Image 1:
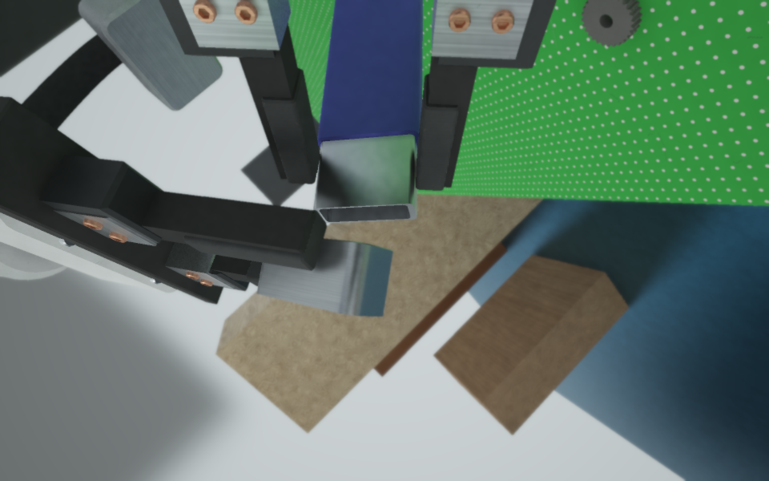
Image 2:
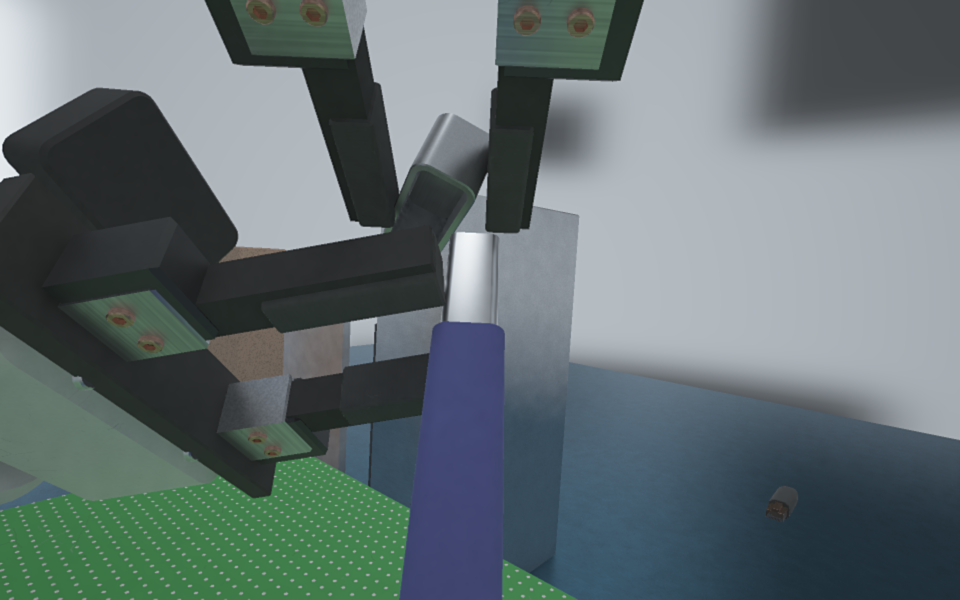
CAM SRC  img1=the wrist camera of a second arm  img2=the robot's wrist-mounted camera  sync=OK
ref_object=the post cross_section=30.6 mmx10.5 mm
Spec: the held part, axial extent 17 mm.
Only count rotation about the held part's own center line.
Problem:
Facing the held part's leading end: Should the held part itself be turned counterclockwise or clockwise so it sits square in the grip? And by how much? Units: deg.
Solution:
21° counterclockwise
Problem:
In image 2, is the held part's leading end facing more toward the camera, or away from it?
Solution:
Toward
